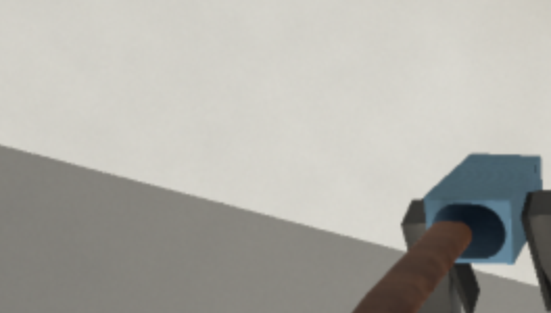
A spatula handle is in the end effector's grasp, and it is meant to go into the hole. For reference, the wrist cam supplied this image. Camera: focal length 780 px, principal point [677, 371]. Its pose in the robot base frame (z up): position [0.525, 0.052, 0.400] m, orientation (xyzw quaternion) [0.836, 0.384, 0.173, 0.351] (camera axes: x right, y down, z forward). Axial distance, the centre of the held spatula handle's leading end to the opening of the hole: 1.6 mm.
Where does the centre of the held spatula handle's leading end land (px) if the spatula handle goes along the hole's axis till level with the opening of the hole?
[456, 227]

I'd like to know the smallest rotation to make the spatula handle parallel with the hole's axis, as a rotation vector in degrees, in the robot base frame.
[0, 0, 0]

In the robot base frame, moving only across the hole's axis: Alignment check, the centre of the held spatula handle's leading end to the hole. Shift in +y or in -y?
+y

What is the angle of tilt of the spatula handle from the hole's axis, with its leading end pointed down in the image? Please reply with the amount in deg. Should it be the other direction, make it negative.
0

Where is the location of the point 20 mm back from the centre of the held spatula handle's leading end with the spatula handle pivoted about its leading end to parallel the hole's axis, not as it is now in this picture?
[431, 257]

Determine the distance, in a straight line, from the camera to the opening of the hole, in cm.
19.7 cm

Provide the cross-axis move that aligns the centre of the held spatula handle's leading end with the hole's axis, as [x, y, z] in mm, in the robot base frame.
[2.7, 1.5, 0.4]

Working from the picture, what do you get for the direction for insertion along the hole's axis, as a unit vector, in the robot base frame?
[0.26, -0.19, -0.95]

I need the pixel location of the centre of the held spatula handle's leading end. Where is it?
[455, 229]

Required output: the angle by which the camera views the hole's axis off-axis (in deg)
23

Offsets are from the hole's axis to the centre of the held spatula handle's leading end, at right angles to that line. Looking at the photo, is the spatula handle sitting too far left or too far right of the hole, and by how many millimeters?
Too far left, 2.8 mm

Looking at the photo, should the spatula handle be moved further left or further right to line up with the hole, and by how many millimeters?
Further right, 2.8 mm

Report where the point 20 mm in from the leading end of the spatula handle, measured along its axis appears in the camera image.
[431, 257]

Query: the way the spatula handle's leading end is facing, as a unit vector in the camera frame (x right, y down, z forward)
[0.01, -0.46, 0.89]

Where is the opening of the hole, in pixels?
[469, 231]
